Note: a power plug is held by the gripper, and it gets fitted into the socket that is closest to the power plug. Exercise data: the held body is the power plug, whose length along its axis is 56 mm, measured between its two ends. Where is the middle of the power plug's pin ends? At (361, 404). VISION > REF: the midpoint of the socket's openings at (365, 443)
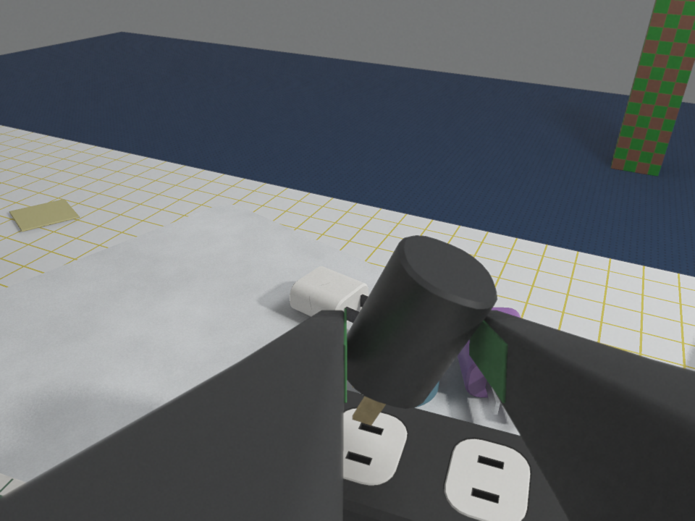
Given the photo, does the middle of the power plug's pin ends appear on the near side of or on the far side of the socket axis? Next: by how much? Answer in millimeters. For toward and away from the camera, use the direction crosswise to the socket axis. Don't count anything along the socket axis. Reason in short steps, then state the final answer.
Tip at (361, 404), socket at (365, 443)
Gap along the axis ≈ 14.0 mm
Pushed straight in, it lands at (359, 437)
Its miss has a component of 5.3 px to the far side
Scale that way ≈ 2.44 px/mm
Offset = 5.3 / 2.44 = 2.2 mm
=> Far side, 2.2 mm
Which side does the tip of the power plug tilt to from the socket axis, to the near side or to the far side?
Far side
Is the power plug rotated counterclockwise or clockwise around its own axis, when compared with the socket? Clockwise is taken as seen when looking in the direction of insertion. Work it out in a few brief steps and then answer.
Across its tip, its midline runs from (351, 402) to (370, 407)
Matched to the socket, that would run from (352, 399) to (370, 410)
So it's rolled about 19° counterclockwise
=> Counterclockwise
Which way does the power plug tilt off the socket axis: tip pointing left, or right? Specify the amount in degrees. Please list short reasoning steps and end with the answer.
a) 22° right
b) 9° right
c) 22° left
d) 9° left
Tip at (361, 404)
50 mm back along its center line: (438, 284)
If it were straight, that would be at (368, 264)
The difference has a component of 70.7 px right
At about 3.83 px/mm, that's 70.7 / 3.83 = 18.5 mm
Its back end leans asin(18.5 / 50) = 22° that way, so its tip points left
=> c
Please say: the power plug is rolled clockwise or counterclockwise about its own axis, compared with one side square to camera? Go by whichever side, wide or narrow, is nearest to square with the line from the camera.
Counterclockwise
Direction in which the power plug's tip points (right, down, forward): [-0.39, 0.76, 0.52]
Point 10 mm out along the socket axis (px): (366, 420)
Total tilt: 22°
